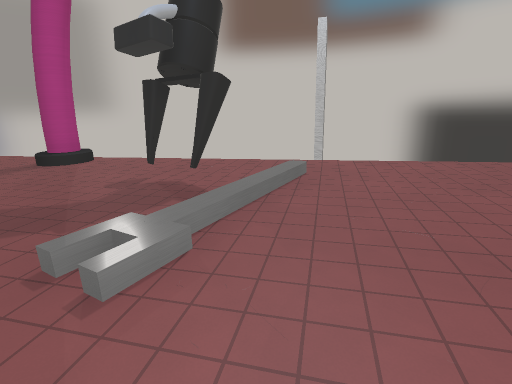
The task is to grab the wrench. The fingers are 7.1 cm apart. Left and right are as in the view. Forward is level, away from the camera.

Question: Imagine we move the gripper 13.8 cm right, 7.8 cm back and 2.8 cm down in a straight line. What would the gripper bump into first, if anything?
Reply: The wrench
